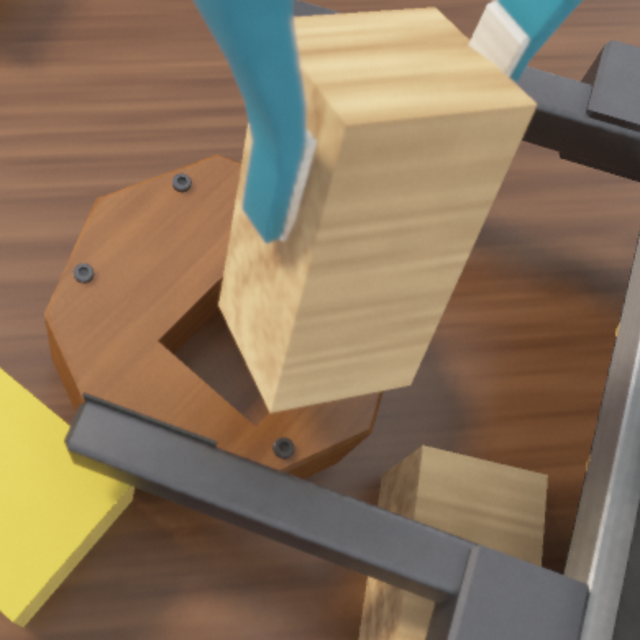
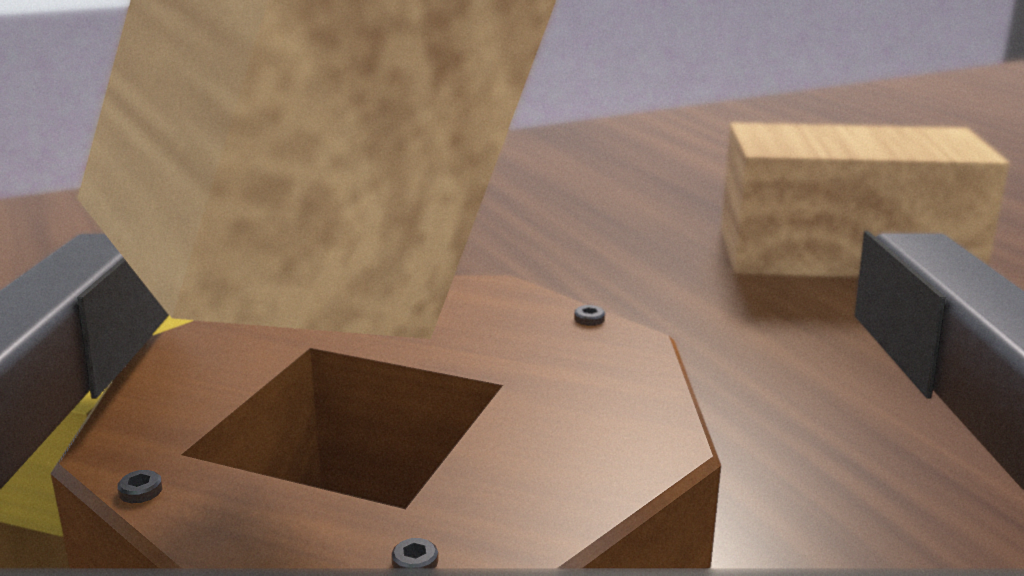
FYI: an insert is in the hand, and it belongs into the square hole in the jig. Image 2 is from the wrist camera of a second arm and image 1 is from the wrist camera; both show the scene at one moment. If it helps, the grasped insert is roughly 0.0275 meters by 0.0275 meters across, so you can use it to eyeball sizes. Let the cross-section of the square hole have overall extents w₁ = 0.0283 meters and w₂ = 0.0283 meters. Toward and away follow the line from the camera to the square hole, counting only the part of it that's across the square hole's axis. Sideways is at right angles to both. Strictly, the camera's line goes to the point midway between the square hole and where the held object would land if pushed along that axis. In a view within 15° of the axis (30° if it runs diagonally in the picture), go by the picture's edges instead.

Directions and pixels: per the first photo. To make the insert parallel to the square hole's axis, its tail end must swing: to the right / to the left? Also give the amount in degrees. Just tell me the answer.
Right, 10°

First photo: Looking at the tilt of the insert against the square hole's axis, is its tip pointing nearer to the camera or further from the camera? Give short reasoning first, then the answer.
Tip at (311, 343)
50 mm back along its center line: (383, 99)
If it were straight, that would be at (403, 200)
The difference has a component of 99.8 px further from the camera
At about 6.09 px/mm, that's 99.8 / 6.09 = 16.4 mm
Its tail end leans asin(16.4 / 50) = 19° that way, so its tip points nearer to the camera
Answer: Nearer

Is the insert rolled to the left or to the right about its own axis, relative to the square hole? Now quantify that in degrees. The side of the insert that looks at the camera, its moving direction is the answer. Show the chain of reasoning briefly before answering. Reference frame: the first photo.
Across its tip, its midline runs from (243, 356) to (377, 332)
Matched to the square hole, that would run from (268, 383) to (350, 307)
So it's rolled about 33° to the left
Answer: Left, 33°

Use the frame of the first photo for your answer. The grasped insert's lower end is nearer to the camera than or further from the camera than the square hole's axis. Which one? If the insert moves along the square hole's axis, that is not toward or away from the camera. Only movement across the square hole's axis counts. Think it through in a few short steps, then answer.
The first photo: tip at (311, 343), square hole at (248, 339)
The second photo: tip at (253, 268), square hole at (351, 417)
Let g be the gap along the axis, d the offset away from the first photo's camera, and s the offset to the right in the first photo
s ≈ 11.7 mm
In the first photo it looks 3.9 mm out along the axis: 0.41 g + 0.91 d - 0.07 s = 3.9
In the second photo it looks 15.9 mm out along the axis: 0.86 g - 0.15 d - 0.49 s = 15.9
Solving: g = 24.2 mm, d = -5.7 mm
Answer: Nearer

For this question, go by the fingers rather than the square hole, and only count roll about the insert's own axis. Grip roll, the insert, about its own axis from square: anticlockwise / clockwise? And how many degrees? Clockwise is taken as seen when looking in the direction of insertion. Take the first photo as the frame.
Clockwise, 11°

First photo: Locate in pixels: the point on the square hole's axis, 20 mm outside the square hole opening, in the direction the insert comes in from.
(265, 300)

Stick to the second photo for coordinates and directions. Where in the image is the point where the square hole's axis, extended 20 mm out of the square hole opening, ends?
(341, 265)

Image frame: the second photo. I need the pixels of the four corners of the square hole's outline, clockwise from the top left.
(180, 455), (310, 347), (503, 385), (405, 509)

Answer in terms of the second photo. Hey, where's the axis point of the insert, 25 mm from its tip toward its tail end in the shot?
(328, 31)

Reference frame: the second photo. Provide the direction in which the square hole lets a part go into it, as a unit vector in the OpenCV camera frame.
[-0.01, 0.91, 0.40]

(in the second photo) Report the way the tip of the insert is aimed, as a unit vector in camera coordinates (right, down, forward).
[-0.35, 0.90, 0.25]

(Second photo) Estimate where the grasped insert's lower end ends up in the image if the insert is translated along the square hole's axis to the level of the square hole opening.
(273, 469)

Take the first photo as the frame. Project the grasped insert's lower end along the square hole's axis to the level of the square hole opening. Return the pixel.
(284, 385)

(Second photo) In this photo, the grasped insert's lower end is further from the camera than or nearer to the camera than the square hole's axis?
Nearer

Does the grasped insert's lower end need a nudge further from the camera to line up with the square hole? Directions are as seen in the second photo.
Yes
